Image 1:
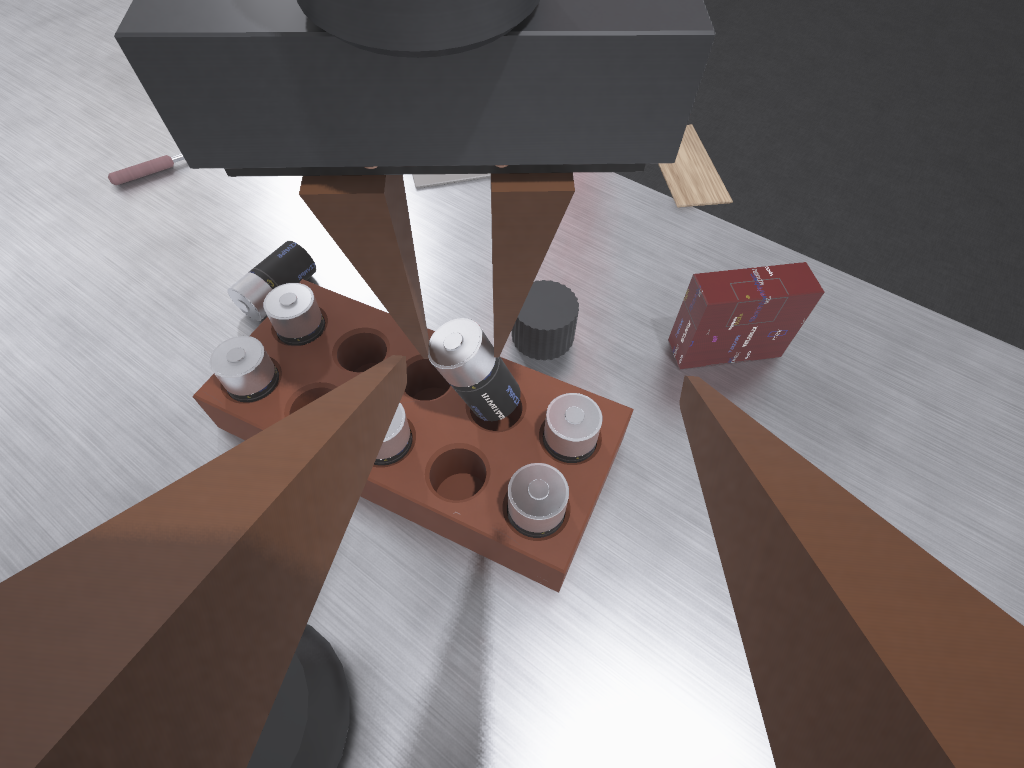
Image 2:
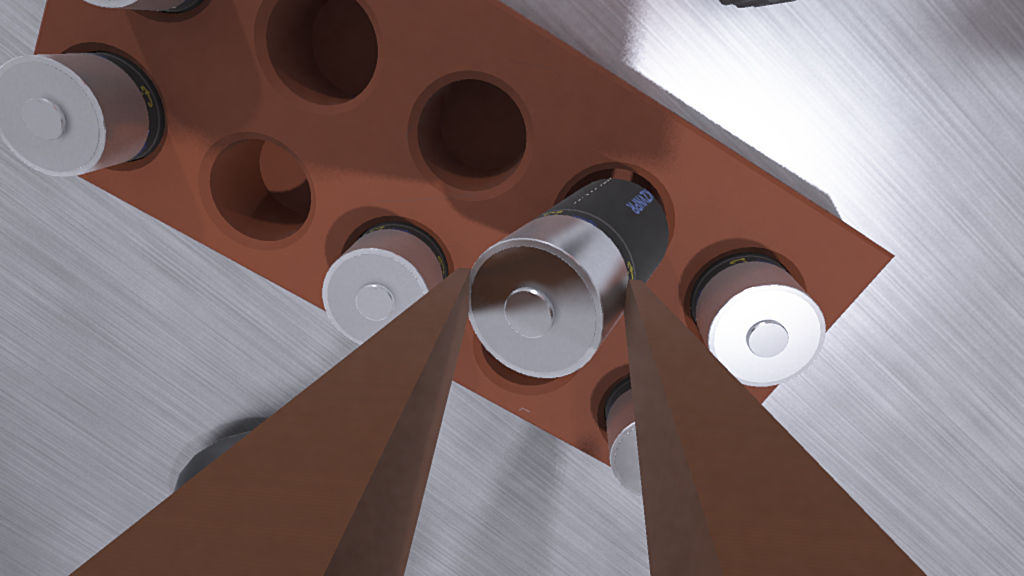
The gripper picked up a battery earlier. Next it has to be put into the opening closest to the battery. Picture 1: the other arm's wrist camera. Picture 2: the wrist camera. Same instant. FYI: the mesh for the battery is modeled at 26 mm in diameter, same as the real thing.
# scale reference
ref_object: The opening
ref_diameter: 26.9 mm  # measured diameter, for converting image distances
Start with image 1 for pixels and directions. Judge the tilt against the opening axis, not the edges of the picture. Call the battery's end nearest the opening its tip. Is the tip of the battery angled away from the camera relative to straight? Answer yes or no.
yes
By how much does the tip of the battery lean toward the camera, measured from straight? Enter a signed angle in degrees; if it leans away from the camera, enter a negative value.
-2°
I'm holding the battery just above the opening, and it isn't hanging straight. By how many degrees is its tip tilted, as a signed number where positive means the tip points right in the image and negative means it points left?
20°
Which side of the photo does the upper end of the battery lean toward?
The left.
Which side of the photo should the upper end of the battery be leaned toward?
The right.
